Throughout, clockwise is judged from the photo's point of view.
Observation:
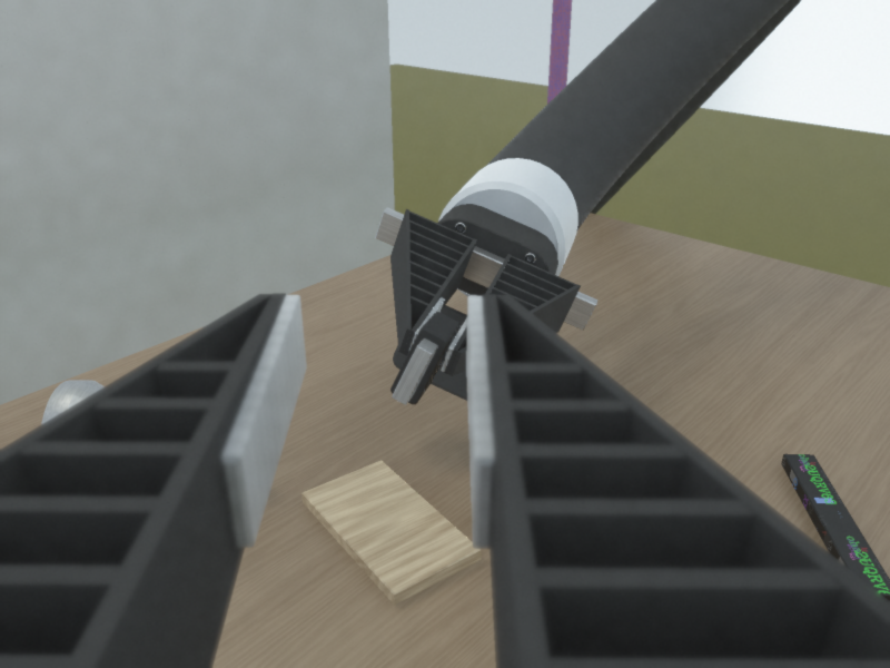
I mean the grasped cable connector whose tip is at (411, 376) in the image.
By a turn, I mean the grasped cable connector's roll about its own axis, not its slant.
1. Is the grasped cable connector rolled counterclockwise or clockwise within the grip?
Clockwise
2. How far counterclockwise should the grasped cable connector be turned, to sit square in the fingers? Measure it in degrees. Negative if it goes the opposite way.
+4.5
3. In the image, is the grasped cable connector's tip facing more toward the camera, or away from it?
Toward
